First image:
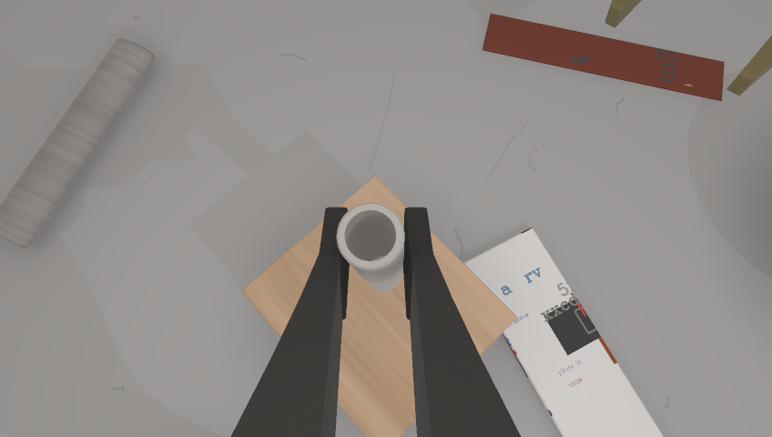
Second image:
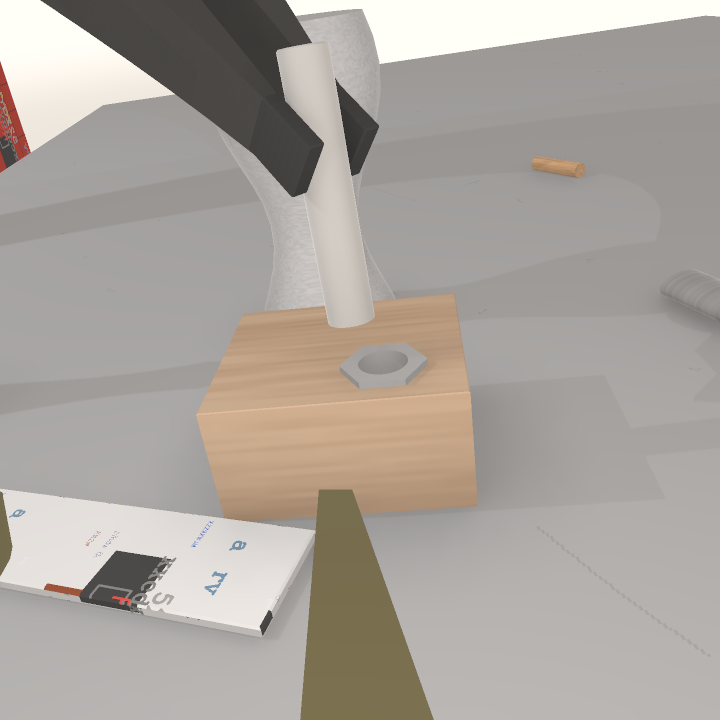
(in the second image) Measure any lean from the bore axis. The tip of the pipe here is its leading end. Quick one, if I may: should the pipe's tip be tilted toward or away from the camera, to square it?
Away
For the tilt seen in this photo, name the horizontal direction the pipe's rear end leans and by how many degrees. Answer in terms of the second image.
Left, 2°
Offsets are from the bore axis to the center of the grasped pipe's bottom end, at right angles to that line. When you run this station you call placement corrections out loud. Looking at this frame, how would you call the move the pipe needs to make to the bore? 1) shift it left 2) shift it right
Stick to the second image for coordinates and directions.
2
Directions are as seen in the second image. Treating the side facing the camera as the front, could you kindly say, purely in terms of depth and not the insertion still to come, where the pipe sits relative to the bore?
Behind it
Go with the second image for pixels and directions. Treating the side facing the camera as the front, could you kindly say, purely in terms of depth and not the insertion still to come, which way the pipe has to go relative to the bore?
Toward the front
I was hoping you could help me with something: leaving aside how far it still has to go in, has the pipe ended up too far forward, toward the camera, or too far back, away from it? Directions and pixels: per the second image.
back
